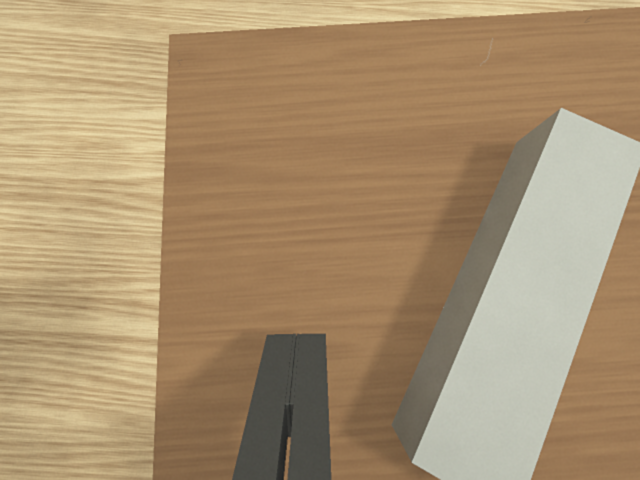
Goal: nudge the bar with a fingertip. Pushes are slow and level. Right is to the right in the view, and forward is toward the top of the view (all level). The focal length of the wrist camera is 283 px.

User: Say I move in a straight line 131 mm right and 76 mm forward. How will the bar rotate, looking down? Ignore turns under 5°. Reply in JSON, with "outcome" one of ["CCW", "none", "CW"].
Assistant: {"outcome": "CW"}

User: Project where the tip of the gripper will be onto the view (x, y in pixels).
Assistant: (583, 174)

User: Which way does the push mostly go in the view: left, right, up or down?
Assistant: right
